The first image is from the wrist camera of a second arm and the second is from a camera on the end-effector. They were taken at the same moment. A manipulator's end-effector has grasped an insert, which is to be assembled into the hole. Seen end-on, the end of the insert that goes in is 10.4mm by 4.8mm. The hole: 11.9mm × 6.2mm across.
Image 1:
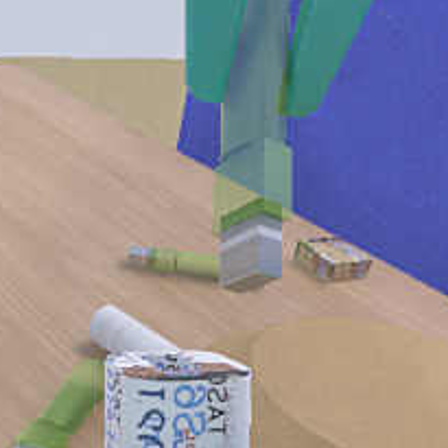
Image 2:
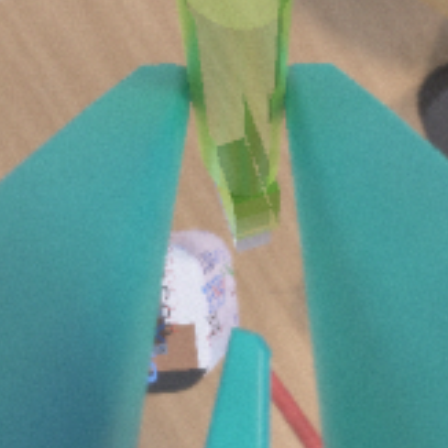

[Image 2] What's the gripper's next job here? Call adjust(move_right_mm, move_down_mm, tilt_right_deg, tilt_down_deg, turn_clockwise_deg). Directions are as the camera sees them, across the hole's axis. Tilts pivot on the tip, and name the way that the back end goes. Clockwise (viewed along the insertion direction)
adjust(-16.6, 15.1, -7, 23, 14)
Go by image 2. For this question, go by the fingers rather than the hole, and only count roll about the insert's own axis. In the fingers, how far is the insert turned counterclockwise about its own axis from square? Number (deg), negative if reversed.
18
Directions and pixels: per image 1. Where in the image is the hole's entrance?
(170, 362)
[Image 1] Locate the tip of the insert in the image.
(249, 283)
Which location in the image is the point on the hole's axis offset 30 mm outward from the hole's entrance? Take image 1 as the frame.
(173, 152)
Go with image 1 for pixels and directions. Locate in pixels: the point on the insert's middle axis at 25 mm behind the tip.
(252, 147)
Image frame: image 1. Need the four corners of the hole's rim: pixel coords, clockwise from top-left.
(138, 355), (177, 354), (205, 368), (163, 370)
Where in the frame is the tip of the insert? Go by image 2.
(241, 213)
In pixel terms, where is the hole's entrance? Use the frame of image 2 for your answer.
(143, 313)
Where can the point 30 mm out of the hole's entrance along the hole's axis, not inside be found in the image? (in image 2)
(86, 347)
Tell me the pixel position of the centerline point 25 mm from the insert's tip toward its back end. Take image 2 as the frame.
(238, 139)
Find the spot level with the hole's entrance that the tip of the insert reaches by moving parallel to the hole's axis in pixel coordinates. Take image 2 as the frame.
(251, 210)
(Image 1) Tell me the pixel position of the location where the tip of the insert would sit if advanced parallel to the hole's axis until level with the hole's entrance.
(247, 343)
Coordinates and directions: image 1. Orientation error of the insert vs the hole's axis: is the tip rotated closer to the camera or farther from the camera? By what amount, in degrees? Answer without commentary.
25 degrees closer
